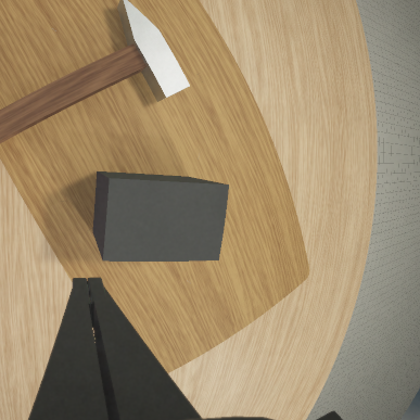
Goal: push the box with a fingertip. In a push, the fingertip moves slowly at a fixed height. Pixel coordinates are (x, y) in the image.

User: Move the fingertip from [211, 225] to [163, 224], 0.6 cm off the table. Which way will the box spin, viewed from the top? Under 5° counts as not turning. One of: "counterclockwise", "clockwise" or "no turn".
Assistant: clockwise
